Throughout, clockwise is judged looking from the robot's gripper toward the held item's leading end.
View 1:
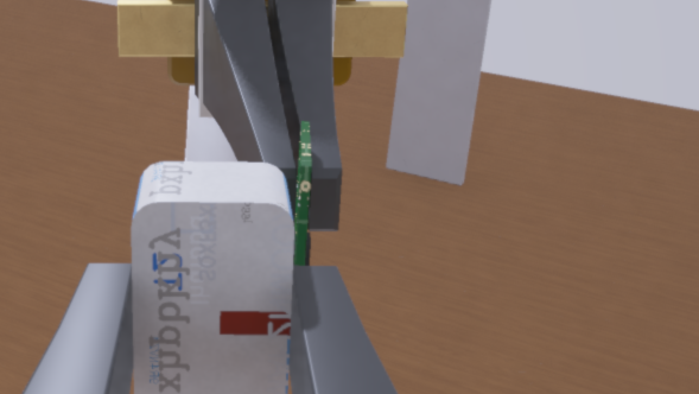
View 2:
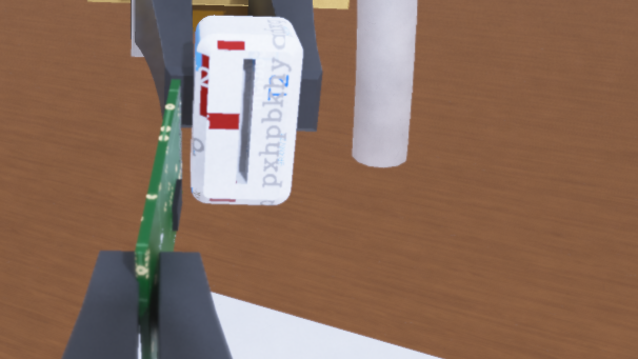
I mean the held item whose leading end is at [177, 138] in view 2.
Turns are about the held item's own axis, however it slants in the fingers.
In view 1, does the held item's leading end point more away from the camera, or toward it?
toward
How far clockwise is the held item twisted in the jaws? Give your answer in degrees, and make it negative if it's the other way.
-3
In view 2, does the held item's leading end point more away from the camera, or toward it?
away
